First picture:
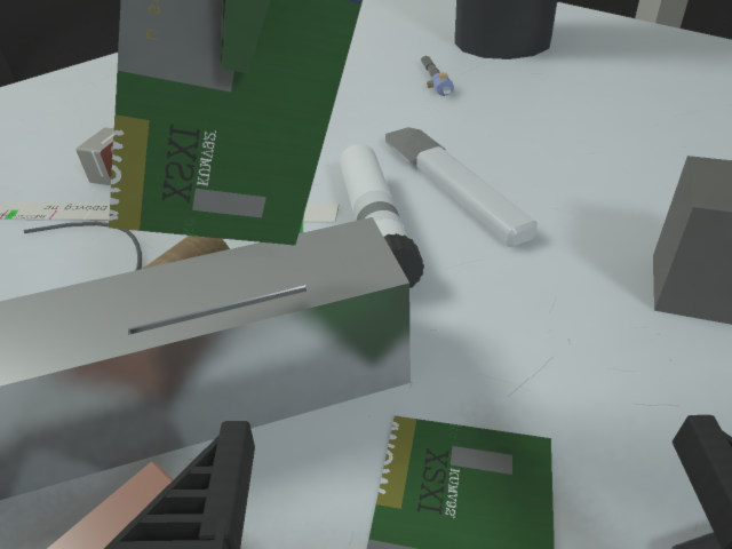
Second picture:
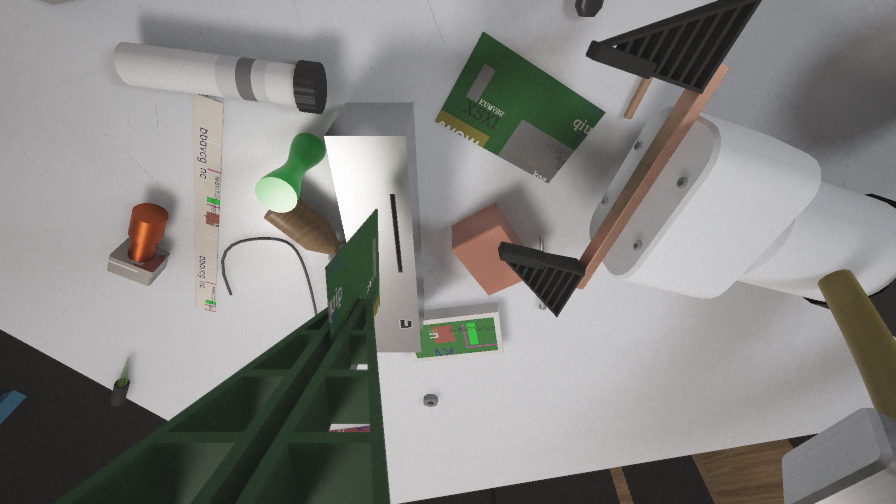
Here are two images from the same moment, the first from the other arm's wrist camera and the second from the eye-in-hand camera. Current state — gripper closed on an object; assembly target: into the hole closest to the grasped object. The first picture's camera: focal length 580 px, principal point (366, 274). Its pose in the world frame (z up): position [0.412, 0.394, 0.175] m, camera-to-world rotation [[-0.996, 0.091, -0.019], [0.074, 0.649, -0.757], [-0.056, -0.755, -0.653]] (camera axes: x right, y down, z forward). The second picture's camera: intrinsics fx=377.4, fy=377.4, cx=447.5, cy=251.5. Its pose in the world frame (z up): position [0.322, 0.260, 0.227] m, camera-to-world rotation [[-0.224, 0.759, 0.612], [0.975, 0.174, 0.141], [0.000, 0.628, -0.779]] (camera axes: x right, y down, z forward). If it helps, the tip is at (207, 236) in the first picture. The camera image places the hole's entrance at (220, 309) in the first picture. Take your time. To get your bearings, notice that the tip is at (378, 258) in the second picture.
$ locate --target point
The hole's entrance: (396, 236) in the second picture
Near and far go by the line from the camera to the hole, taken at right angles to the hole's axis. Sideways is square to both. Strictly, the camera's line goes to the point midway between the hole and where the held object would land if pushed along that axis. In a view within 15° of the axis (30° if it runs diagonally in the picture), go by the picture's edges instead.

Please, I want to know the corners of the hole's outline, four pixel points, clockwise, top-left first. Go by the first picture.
(129, 328), (304, 286), (306, 290), (129, 333)
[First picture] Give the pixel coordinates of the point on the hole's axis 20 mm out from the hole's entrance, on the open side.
(204, 260)
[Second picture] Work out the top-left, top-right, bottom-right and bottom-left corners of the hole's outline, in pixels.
(390, 194), (394, 194), (402, 271), (398, 271)
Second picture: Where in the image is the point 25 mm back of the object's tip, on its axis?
(369, 276)
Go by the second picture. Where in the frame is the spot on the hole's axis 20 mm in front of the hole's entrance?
(392, 258)
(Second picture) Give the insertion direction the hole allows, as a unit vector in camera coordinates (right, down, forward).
[0.00, -0.63, 0.78]
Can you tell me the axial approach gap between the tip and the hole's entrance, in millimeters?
22.7
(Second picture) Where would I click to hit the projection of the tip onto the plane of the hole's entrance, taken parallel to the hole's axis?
(383, 233)
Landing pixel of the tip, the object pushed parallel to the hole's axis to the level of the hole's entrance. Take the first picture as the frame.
(224, 292)
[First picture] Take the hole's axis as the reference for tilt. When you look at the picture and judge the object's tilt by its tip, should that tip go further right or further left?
The tip should go further right.
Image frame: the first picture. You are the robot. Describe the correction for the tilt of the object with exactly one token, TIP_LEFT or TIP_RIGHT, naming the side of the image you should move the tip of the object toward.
TIP_RIGHT
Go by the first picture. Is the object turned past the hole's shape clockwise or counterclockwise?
clockwise
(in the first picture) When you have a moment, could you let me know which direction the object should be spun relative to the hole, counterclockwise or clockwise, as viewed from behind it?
Counterclockwise
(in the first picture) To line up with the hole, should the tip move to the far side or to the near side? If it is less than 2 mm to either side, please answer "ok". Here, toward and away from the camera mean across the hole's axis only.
Near side
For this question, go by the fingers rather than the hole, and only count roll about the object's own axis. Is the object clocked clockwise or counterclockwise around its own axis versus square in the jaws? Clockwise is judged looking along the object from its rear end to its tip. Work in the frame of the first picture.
Clockwise
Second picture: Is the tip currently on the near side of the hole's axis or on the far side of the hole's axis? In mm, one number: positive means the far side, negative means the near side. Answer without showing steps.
-0.2
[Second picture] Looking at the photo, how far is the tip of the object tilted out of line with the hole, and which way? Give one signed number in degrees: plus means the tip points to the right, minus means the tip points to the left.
5°
